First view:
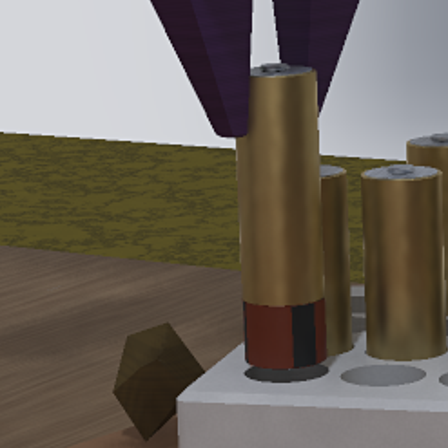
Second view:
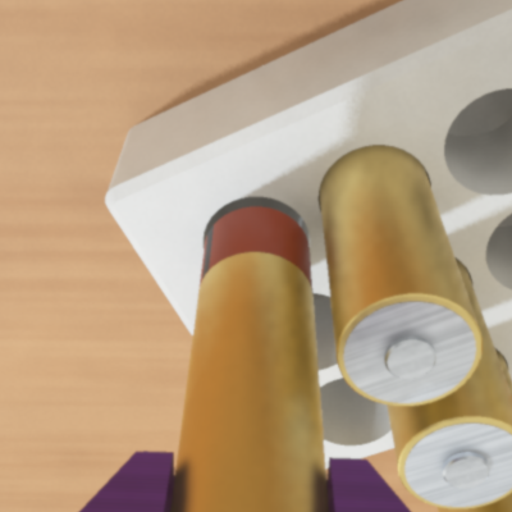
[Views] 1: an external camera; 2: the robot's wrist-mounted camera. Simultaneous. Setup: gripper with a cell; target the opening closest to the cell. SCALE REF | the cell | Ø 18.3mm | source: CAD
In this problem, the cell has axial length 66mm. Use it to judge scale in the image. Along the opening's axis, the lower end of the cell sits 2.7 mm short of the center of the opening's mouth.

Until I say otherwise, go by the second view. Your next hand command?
It's lined up and straight, so slide it straight in.
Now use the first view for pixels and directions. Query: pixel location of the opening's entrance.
[286, 371]
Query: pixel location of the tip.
[286, 359]
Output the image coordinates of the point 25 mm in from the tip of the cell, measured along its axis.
[281, 250]
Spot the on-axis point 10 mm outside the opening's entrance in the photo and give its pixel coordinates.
[284, 328]
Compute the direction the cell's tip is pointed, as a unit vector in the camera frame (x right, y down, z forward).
[0.04, 0.98, 0.19]
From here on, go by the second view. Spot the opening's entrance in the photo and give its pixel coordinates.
[256, 243]
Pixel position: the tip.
[256, 251]
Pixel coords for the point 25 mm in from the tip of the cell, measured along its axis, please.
[254, 342]
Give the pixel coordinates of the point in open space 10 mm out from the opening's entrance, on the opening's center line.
[255, 275]
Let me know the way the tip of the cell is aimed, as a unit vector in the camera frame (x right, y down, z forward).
[0.04, -0.54, 0.84]
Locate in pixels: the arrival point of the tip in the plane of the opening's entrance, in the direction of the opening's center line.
[256, 243]
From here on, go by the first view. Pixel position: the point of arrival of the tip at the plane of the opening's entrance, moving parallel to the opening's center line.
[286, 371]
